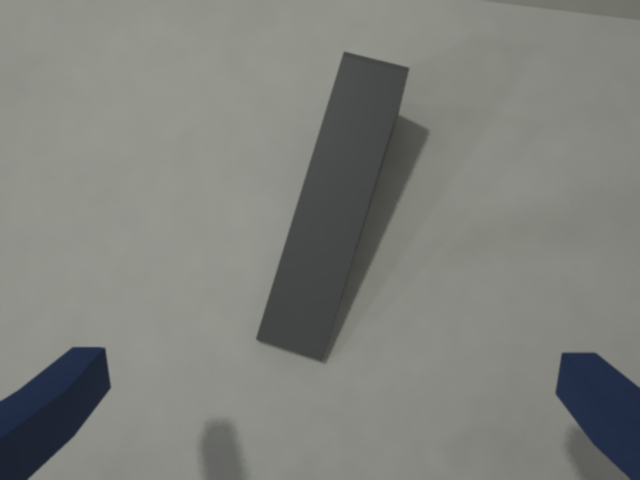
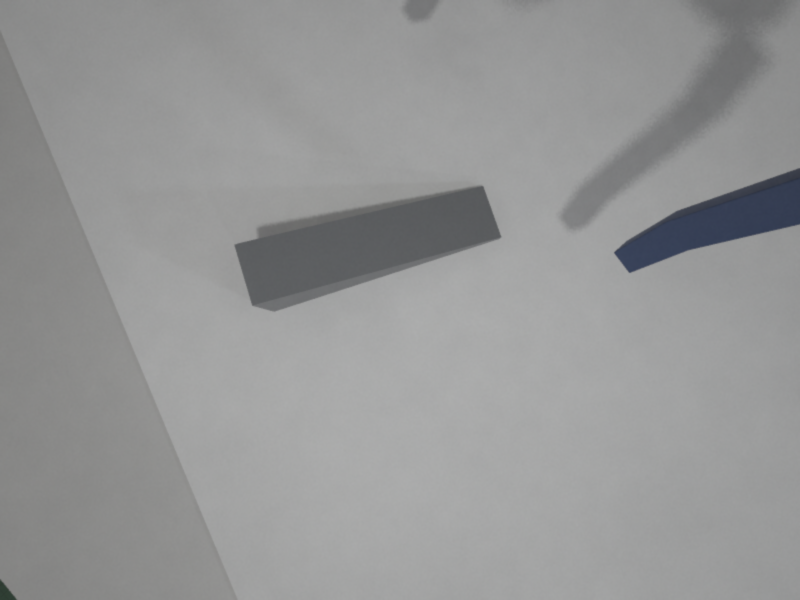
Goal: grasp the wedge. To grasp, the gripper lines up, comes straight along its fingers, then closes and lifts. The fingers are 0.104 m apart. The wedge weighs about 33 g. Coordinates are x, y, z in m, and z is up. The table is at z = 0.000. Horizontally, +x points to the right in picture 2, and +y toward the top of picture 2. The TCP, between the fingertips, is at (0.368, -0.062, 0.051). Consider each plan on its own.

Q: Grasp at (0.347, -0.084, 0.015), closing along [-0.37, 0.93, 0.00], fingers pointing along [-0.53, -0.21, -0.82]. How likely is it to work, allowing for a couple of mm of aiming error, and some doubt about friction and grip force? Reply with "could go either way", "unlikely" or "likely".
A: unlikely

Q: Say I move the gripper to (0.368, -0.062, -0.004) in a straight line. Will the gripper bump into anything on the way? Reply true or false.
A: true

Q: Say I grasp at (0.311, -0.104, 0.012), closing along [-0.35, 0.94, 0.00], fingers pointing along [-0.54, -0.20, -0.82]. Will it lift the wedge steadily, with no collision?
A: Yes.
